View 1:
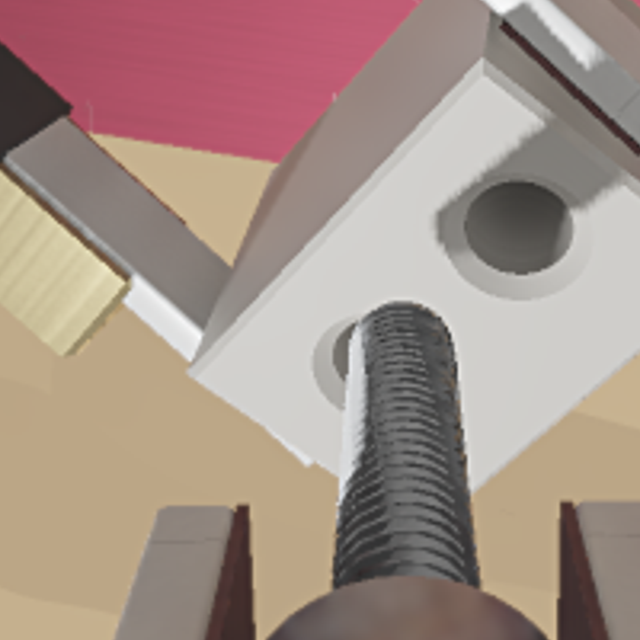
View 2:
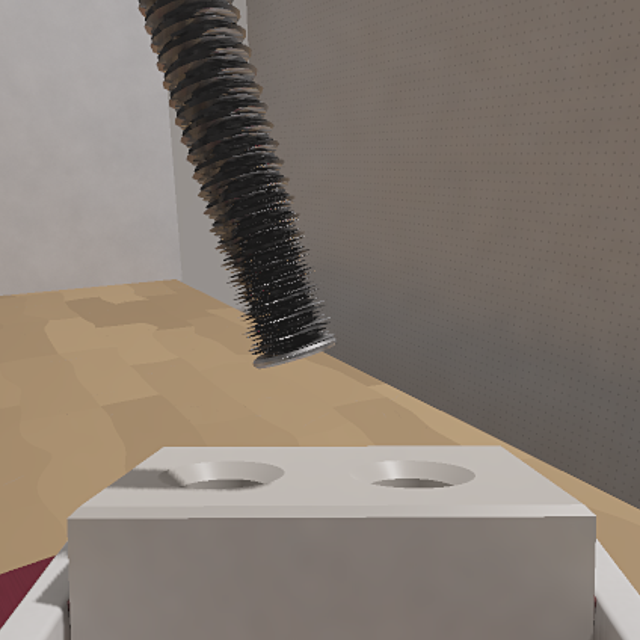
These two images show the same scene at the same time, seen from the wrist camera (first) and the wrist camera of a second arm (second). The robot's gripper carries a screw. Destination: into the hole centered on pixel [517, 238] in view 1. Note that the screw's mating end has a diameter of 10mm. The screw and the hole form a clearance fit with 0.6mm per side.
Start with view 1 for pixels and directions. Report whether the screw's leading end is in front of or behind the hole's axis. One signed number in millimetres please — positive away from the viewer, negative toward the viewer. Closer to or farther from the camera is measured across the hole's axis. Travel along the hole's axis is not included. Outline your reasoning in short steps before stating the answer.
View 1: tip at (402, 347), hole at (517, 238)
View 2: tip at (295, 356), hole at (222, 473)
Let g be the gap along the axis, d the offset away from view 1's camera, and s the offset to the right in view 1
s ≈ -9.5 mm
In view 1 it looks 11.3 mm out along the axis: 0.53 g + 0.85 d + 0.05 s = 11.3
In view 2 it looks 12.6 mm out along the axis: 0.98 g + 0.08 d + 0.2 s = 12.6
Solving: g = 14.4 mm, d = 4.9 mm
=> 4.9
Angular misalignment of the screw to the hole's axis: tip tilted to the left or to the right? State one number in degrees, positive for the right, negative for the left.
-5
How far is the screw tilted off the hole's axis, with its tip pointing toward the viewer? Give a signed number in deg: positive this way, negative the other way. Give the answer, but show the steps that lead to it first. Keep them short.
If it were straight, the screw would be seen about 37° from end-on
It's seen about 21° from end-on
Its back end leans 37 - 21 = 16° toward the viewer, so its tip points away from the viewer
=> -16
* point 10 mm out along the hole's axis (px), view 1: (512, 293)
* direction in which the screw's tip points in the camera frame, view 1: [0.00, -0.27, 0.96]
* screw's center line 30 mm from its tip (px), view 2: (211, 82)
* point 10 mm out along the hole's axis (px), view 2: (220, 391)
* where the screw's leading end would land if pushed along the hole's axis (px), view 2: (296, 484)
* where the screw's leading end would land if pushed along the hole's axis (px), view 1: (419, 265)
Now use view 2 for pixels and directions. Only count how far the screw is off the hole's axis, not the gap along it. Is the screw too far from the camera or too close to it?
Too close to the camera, by 6.4 mm.
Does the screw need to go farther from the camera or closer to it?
Farther from the camera, by 6.4 mm.
